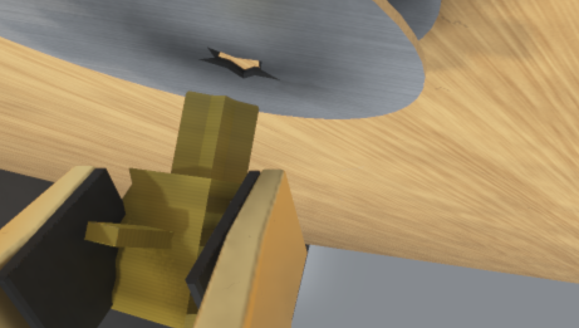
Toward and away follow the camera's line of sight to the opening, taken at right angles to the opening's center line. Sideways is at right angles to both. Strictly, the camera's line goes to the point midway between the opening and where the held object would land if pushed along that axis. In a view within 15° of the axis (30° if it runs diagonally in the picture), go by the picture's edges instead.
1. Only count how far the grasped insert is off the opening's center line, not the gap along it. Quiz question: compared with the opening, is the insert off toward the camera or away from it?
Toward it

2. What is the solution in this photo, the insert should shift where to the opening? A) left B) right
B

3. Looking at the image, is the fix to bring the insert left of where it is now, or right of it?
The fix is to bring it right.

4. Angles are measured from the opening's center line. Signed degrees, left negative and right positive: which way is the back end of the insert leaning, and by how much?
+4.3°

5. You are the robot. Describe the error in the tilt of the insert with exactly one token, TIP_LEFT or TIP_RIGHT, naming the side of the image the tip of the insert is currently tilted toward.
TIP_LEFT

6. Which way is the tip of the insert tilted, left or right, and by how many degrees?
Left, 4.3 degrees

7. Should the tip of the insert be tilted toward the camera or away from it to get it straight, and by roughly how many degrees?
Away from the camera, 5.7°

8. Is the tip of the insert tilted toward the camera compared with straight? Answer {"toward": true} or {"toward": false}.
{"toward": true}

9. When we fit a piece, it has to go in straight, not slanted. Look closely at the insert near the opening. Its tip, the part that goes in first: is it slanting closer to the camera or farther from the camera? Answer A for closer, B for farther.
A
